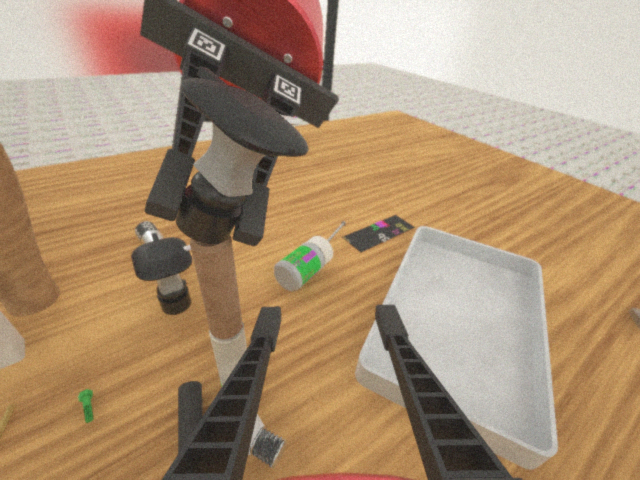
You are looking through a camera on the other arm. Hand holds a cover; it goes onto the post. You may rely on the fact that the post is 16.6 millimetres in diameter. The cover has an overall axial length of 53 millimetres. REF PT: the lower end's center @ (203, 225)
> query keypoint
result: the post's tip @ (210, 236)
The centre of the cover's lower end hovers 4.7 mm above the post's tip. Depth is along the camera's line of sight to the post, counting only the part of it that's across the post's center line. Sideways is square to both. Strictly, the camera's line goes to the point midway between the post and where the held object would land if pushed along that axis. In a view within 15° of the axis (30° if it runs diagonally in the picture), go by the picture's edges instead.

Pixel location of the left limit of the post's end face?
(194, 239)
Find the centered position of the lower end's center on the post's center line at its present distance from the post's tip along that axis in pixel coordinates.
(208, 227)
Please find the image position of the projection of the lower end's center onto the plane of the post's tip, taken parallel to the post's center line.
(205, 235)
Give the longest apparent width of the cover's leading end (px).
57 px
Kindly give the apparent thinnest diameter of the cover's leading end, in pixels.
32 px
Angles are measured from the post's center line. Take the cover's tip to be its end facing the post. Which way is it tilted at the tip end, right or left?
left
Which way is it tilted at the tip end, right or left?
left
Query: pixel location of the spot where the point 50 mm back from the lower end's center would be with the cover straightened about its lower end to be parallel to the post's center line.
(178, 93)
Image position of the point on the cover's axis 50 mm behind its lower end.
(251, 112)
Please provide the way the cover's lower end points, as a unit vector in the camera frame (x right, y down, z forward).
[-0.49, 0.72, 0.49]
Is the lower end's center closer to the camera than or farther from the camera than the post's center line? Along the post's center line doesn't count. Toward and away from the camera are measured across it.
Farther
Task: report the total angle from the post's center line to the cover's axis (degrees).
26°
